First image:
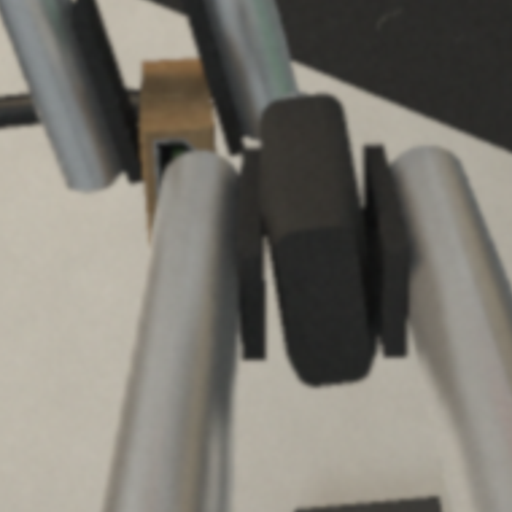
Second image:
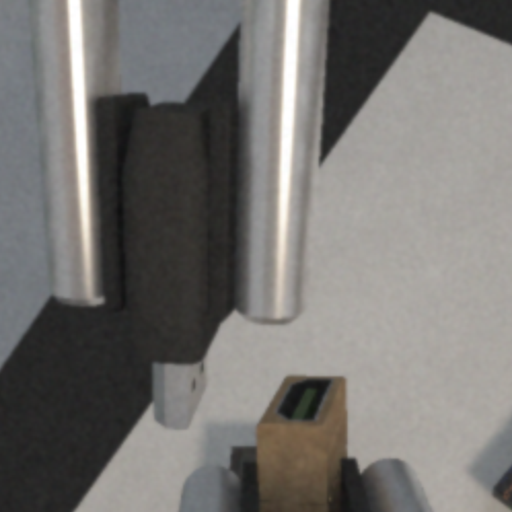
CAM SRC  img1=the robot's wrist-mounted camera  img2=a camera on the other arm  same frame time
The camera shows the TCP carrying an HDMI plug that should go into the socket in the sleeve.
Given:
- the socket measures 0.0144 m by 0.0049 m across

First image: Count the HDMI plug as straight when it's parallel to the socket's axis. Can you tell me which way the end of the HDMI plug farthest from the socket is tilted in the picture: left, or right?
Left

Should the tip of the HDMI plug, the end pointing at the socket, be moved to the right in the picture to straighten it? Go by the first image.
No

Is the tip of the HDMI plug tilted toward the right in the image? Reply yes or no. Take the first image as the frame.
yes

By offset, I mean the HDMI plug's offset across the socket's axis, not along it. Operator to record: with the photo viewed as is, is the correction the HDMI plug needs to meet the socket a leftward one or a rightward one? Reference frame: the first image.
Leftward

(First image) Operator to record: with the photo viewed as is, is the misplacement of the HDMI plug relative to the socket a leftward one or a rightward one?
Rightward

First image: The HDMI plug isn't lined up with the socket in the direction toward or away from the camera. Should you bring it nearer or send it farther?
Farther

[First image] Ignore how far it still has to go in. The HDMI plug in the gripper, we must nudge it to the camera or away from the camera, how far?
Away from the camera, 3.5 mm.

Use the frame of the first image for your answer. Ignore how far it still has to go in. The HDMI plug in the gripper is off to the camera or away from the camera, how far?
To the camera, 3.5 mm.

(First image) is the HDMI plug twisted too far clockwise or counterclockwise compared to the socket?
counterclockwise

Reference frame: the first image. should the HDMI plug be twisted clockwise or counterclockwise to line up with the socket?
clockwise

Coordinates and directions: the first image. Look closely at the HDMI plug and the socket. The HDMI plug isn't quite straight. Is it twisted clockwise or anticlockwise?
anticlockwise
